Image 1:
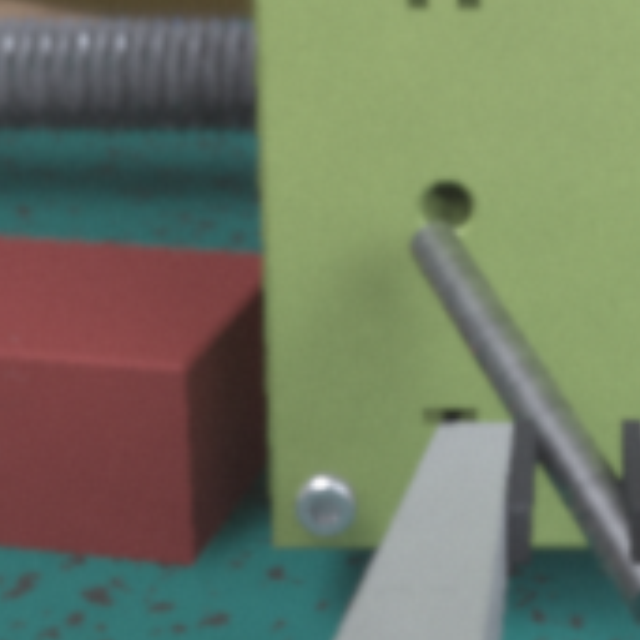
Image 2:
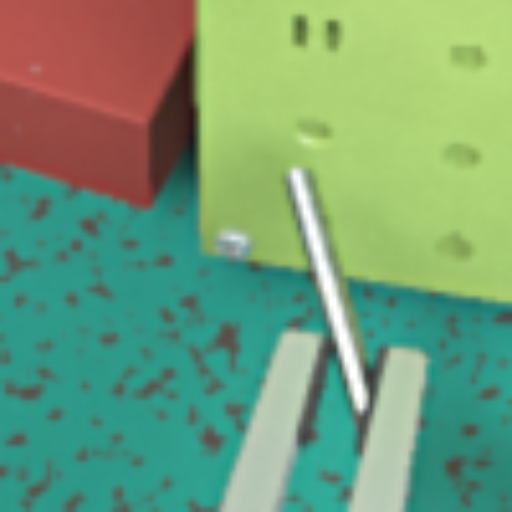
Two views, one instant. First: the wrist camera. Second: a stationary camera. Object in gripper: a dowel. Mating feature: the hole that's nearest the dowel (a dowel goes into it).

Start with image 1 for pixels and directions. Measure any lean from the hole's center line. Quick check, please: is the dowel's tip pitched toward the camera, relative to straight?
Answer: Yes
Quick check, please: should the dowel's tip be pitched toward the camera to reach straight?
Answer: No
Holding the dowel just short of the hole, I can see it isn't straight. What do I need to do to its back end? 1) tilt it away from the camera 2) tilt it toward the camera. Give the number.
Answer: 2
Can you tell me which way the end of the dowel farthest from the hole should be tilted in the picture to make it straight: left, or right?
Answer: Left
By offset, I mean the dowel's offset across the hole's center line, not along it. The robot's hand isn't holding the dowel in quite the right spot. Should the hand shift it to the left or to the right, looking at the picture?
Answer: It should shift it to the right.
